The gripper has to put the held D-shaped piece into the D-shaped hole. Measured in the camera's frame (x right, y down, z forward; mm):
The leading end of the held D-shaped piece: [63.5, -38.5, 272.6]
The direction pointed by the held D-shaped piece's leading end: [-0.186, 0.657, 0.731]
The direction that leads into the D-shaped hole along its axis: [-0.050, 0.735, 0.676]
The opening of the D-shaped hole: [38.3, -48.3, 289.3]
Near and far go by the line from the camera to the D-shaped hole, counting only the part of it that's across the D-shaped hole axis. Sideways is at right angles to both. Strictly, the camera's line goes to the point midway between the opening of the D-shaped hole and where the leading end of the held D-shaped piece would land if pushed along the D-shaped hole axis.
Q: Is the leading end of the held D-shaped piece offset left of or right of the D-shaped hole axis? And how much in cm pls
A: right, 2.88 cm
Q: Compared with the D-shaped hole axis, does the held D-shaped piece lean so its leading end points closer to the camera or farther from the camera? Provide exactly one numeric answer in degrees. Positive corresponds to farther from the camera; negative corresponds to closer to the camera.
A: 3
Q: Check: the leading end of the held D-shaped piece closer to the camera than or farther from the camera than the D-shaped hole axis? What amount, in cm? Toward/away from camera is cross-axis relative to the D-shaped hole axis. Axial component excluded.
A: closer, 1.23 cm
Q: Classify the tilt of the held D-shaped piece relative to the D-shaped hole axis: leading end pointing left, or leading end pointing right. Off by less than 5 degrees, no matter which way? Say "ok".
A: left
